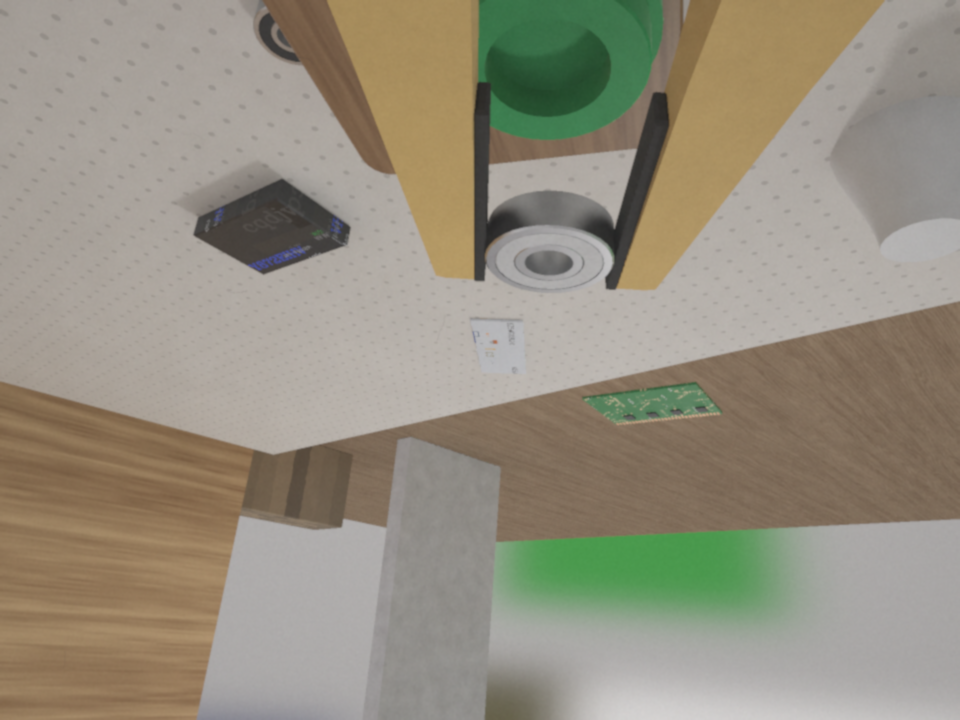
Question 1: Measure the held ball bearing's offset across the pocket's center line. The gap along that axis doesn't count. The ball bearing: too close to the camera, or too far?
Too far
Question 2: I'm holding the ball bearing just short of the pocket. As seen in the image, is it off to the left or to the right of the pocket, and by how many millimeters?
To the right, 2 mm
